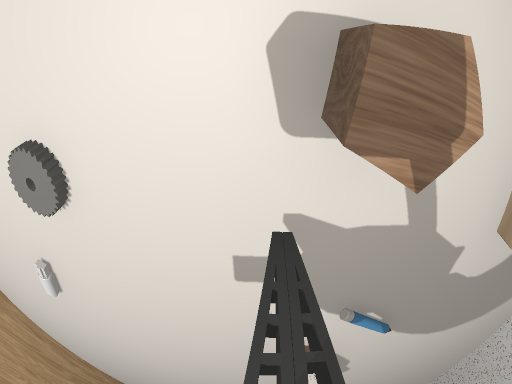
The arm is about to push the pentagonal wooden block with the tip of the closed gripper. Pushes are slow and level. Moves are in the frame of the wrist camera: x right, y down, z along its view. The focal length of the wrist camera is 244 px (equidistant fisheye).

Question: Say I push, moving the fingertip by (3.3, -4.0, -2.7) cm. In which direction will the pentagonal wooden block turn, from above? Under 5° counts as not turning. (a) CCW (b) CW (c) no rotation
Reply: c

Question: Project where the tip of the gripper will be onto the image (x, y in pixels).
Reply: (383, 131)

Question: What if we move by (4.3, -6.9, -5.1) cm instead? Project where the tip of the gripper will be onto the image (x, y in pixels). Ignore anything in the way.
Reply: (428, 30)

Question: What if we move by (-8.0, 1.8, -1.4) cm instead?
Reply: (99, 276)

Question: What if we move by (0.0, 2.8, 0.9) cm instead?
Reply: (278, 289)

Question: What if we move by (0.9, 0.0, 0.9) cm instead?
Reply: (298, 232)
